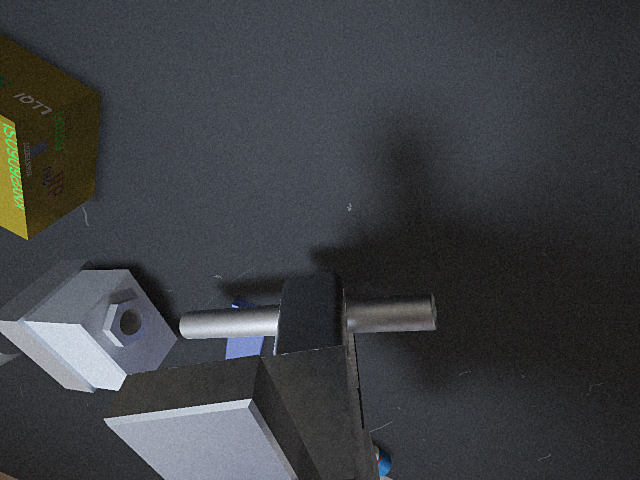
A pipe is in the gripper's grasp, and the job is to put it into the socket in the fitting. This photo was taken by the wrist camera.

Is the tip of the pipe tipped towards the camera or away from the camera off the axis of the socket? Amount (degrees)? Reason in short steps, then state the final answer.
If it were straight, the pipe would be seen about 50° from end-on
It's seen about 46° from end-on
Its rear end leans 50 - 46 = 4° towards the camera, so its tip points away from the camera
Final answer: 4° away

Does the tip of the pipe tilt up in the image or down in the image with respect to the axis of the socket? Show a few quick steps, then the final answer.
Tip at (189, 324)
50 mm back along its center line: (289, 319)
If it were straight, that would be at (294, 330)
The difference has a component of 10.8 px up in the image
At about 2.66 px/mm, that's 10.8 / 2.66 = 4.1 mm
Its rear end leans asin(4.1 / 50) = 5° that way, so its tip points down in the image
Final answer: Down

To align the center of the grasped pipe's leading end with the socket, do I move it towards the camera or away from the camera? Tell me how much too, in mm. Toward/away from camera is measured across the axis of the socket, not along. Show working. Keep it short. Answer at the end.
Tip at (189, 324), socket at (131, 321)
Gap along the axis ≈ 33.7 mm
Pushed straight in, it lands at (131, 321)
Its miss has a component of 0.1 px away from the camera
Scale that way ≈ 1.75 px/mm
Offset = 0.1 / 1.75 = 0.1 mm
Final answer: 0.1 mm towards
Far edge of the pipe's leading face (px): (199, 325)
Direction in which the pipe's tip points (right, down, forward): [-0.91, 0.14, 0.39]
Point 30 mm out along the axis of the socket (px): (183, 324)
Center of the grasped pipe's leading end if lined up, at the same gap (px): (189, 324)
